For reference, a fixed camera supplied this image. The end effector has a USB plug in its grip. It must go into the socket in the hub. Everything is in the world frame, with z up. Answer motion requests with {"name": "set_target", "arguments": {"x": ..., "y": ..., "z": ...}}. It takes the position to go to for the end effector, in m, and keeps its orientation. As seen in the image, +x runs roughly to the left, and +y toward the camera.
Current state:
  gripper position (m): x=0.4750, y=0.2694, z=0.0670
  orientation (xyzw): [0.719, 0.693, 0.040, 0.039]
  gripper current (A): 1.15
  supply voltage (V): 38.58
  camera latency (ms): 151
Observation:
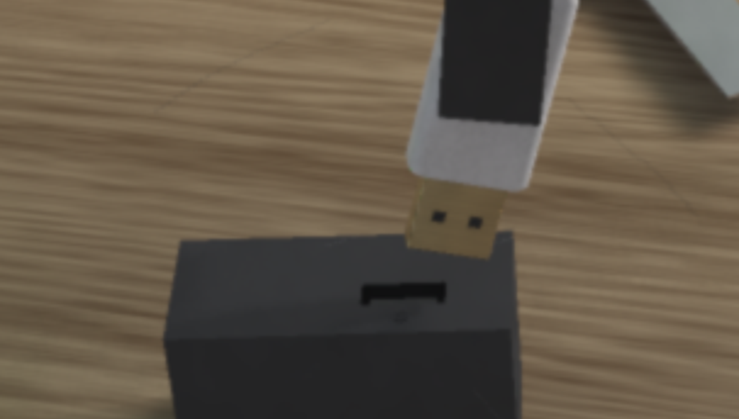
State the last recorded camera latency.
151 ms
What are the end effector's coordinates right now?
x=0.4750, y=0.2694, z=0.0670
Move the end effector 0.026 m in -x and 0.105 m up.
{"name": "set_target", "arguments": {"x": 0.4490, "y": 0.2694, "z": 0.1720}}
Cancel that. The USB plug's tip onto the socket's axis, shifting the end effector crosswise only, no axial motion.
{"name": "set_target", "arguments": {"x": 0.4817, "y": 0.2692, "z": 0.0670}}
